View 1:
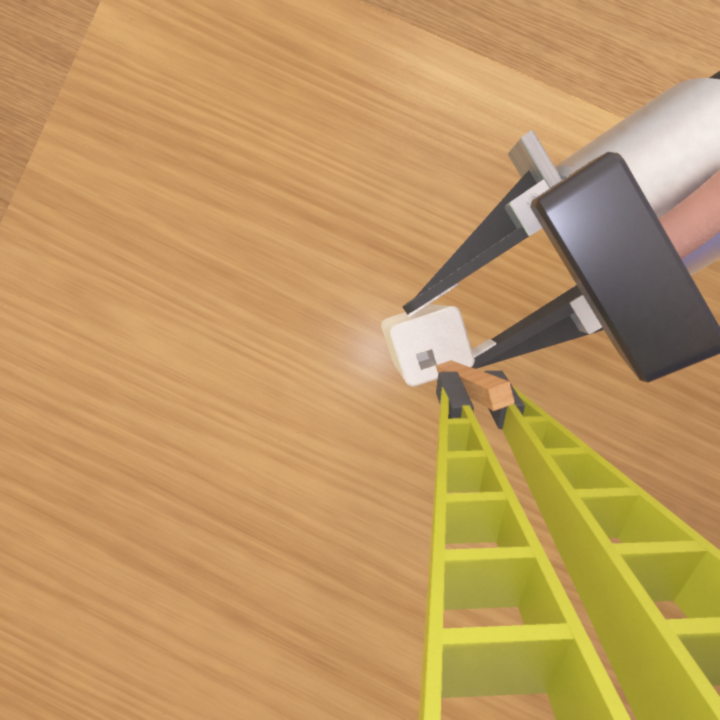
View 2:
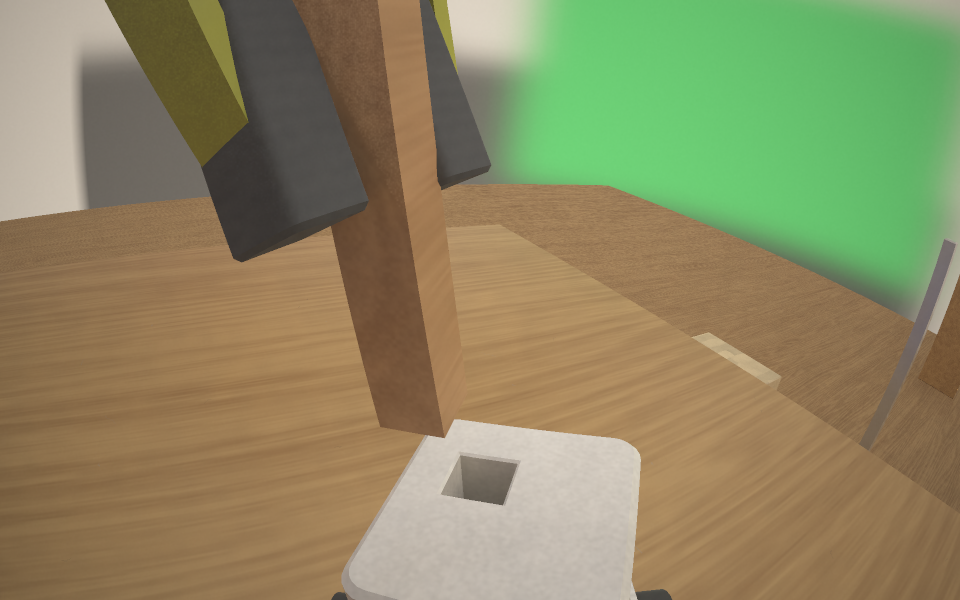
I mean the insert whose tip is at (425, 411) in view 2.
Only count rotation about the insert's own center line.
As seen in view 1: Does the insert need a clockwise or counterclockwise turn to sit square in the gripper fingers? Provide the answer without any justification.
Clockwise
